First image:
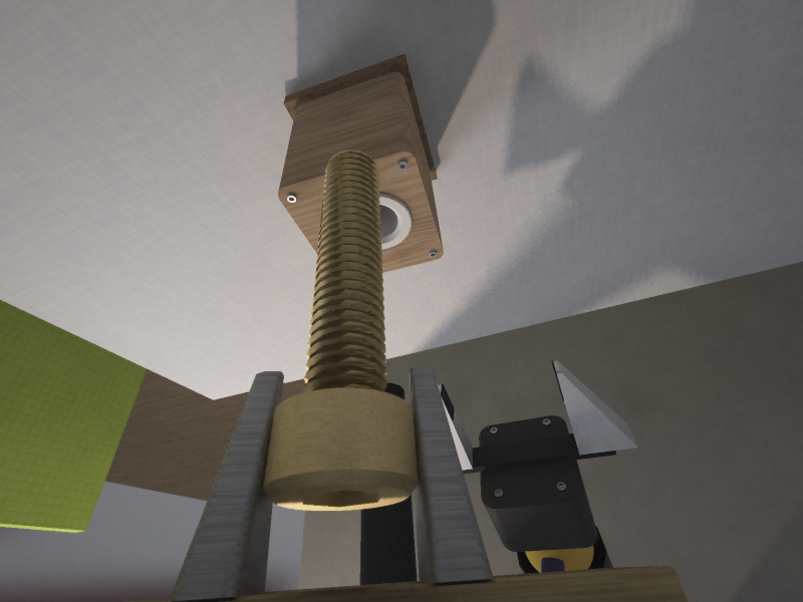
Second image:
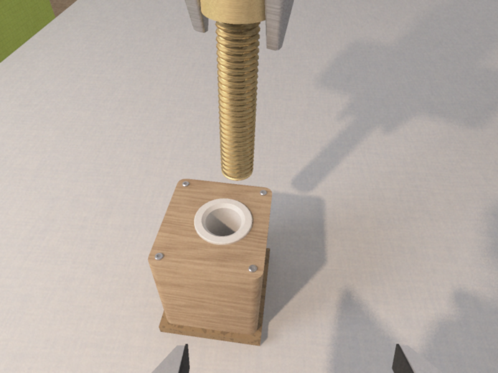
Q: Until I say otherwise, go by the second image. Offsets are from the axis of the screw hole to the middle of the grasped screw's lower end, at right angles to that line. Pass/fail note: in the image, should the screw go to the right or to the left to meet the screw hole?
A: To the left
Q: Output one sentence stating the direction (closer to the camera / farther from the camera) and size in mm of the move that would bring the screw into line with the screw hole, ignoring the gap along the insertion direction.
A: Move it 32 mm closer to the camera.
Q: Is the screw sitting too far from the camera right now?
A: Yes
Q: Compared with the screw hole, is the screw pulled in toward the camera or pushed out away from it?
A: Pushed out
